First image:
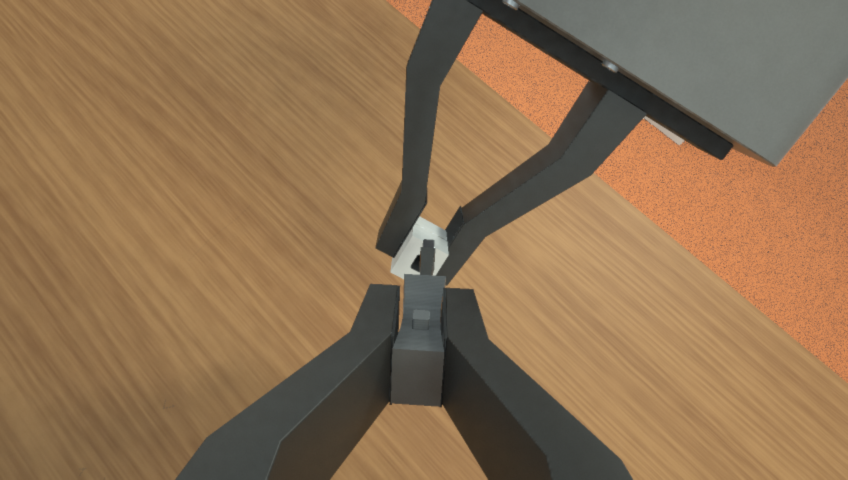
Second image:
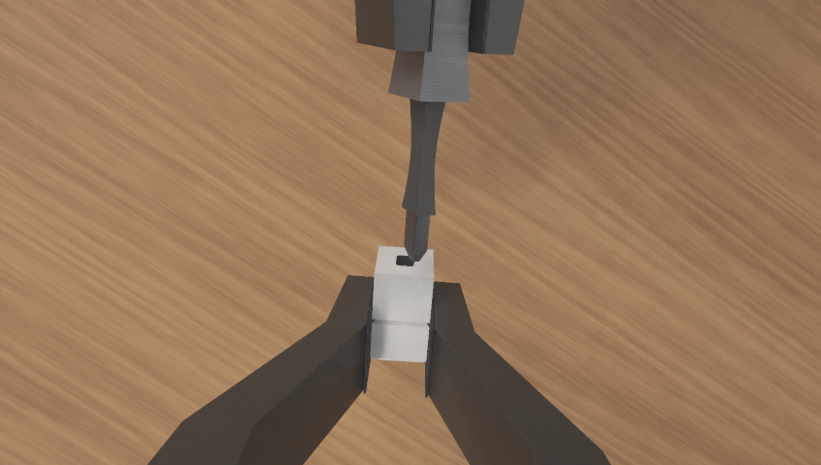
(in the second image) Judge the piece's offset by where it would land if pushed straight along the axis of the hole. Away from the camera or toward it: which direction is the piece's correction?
Away from the camera.

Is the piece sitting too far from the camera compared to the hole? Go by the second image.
No

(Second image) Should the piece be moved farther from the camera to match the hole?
Yes

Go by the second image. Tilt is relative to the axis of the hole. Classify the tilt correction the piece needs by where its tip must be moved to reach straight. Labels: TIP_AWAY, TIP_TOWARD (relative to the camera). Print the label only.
TIP_AWAY

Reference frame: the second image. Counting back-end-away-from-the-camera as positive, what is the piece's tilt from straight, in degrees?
5 degrees

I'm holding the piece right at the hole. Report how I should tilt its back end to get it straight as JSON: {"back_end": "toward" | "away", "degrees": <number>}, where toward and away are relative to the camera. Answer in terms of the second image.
{"back_end": "toward", "degrees": 5}

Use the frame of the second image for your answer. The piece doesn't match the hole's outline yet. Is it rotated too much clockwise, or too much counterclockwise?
It's rotated too much counterclockwise.

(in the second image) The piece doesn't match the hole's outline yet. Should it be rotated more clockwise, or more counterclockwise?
It should be rotated more clockwise.

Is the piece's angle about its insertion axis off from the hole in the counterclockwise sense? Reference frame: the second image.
Yes.

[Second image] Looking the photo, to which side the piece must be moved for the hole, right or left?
Left

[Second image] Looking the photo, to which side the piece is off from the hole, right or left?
Right

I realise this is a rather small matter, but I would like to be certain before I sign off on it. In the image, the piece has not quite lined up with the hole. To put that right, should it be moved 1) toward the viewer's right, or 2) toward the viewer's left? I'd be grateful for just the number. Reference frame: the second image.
2
